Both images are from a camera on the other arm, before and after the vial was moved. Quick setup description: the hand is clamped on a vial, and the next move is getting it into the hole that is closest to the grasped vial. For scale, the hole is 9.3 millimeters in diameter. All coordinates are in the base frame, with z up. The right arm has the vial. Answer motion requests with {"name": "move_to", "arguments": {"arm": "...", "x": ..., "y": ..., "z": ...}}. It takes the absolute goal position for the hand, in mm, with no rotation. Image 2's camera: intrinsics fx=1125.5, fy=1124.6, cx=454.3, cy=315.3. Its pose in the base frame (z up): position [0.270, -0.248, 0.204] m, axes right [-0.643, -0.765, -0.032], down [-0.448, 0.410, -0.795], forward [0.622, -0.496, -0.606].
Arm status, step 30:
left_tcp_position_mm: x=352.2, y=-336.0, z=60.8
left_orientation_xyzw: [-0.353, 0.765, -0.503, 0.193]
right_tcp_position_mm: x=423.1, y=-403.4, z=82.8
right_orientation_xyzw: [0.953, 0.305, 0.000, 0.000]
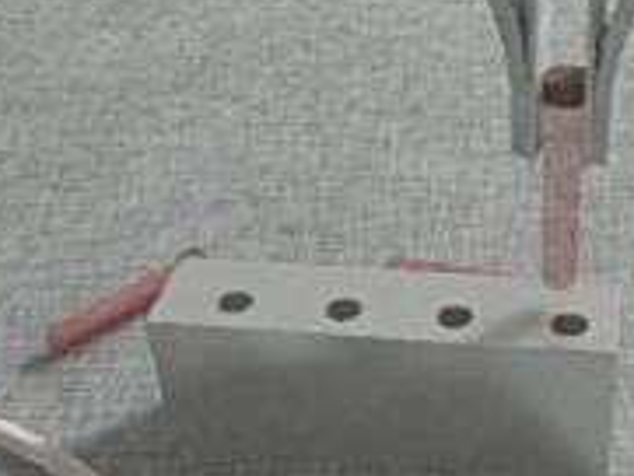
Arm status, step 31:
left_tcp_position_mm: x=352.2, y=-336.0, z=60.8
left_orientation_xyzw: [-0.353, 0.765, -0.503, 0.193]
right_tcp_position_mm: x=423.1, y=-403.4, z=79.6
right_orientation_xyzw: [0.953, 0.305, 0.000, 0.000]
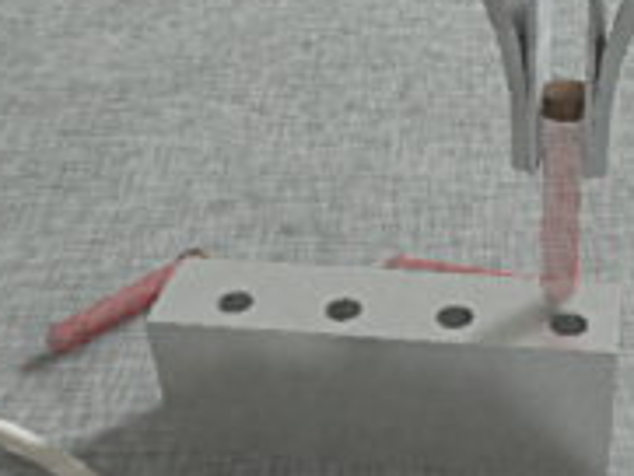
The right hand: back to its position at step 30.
{"name": "move_to", "arguments": {"arm": "right", "x": 423.1, "y": -403.4, "z": 82.8}}
